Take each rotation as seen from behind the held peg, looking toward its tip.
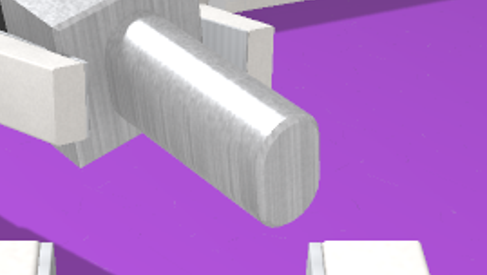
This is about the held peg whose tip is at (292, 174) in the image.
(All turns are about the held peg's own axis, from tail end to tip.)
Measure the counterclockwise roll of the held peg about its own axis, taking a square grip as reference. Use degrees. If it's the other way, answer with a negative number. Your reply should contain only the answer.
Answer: -18
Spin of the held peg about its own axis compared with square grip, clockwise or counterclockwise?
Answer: clockwise
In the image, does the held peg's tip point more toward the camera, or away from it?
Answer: toward
